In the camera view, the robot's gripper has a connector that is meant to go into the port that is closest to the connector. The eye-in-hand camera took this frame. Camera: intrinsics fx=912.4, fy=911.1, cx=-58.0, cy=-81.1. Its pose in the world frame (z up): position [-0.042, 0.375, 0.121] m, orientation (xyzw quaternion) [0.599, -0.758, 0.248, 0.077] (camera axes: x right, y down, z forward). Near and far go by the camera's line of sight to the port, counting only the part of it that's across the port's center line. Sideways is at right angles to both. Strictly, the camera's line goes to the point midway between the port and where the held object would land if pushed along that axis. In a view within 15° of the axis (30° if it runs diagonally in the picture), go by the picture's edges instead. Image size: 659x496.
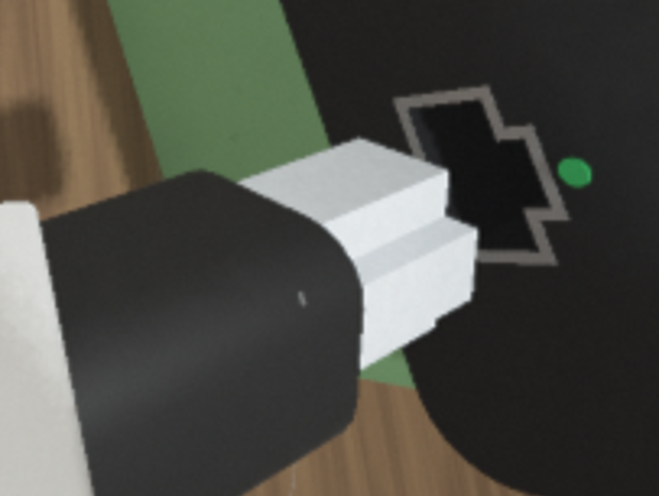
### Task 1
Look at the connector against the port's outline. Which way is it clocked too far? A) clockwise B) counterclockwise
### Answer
A
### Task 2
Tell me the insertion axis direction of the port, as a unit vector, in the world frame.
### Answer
[0.00, -1.00, 0.00]
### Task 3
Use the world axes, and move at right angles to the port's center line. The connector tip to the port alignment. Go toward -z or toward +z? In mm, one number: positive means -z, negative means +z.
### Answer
2.2
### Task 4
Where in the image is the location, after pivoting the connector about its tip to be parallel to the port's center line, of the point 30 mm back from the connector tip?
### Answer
x=62, y=397
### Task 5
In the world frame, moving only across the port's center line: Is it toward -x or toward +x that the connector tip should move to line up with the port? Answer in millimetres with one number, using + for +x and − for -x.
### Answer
0.4
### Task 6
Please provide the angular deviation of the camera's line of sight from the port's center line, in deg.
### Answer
38.9°
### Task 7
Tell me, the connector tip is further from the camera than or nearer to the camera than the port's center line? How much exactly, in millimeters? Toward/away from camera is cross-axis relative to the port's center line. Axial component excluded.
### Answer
Nearer, 2.0 mm
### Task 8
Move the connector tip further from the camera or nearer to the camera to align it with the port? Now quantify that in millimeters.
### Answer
Further, 2.0 mm
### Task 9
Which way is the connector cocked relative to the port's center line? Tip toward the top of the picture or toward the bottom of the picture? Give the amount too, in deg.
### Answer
Down, 1.1°
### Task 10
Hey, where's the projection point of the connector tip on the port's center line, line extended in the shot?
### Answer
x=371, y=224
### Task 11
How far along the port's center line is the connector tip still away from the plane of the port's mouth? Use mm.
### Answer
12.2 mm
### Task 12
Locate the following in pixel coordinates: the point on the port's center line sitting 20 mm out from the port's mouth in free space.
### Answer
x=299, y=258
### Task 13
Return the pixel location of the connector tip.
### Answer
x=398, y=229
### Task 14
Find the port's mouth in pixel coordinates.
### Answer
x=469, y=176
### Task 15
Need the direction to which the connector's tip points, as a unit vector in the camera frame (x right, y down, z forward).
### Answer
[0.85, -0.09, 0.53]
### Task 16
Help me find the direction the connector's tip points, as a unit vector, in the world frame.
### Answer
[-0.05, -1.00, -0.08]
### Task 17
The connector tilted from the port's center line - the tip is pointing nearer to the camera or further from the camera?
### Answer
Further
